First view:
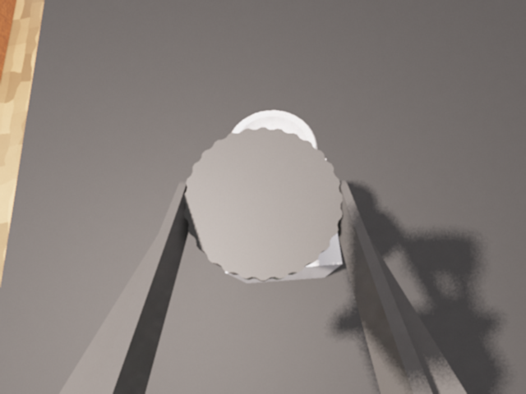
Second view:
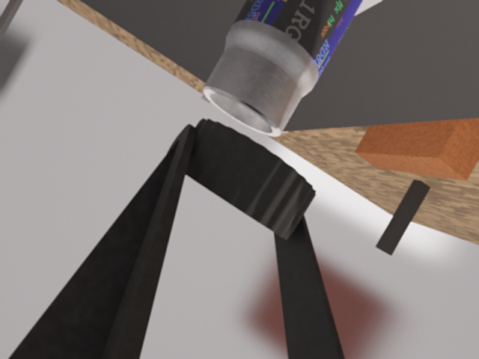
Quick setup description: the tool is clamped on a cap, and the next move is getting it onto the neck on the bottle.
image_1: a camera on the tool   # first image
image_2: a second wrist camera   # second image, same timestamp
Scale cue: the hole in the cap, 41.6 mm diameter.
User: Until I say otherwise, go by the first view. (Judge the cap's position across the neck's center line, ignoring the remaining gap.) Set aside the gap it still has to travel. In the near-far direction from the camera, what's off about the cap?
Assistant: It's too near the camera.
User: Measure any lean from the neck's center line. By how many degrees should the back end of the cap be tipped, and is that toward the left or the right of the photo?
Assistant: 5°, toward the left.
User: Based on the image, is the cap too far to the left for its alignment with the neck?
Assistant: Yes
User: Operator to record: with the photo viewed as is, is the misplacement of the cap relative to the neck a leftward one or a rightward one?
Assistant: Leftward
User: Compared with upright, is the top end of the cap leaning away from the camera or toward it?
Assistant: toward
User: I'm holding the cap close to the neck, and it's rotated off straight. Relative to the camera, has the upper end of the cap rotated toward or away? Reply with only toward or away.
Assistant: toward
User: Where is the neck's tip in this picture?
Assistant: [270, 148]
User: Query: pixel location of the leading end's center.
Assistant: [262, 212]
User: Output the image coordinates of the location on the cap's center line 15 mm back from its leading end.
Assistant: [263, 199]
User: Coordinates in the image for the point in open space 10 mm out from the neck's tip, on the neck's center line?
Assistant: [269, 136]
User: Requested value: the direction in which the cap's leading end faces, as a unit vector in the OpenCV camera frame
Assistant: [-0.01, 0.29, 0.96]
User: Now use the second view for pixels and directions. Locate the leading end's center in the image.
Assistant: [256, 159]
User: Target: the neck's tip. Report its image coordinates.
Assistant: [240, 114]
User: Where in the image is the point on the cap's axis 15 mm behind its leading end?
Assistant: [232, 196]
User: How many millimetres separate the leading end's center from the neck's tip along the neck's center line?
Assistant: 17 mm
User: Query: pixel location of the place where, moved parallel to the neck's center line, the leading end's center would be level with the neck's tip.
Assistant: [281, 116]
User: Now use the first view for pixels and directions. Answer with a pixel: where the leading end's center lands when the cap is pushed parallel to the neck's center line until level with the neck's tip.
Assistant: [266, 224]
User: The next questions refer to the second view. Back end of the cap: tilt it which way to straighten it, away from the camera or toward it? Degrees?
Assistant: Away from the camera, 4°
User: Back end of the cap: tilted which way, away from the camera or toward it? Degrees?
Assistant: Toward the camera, 4°
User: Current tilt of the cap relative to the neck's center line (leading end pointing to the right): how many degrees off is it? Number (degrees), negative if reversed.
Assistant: 4
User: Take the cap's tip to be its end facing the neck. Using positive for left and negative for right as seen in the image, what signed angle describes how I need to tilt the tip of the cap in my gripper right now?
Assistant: 4°
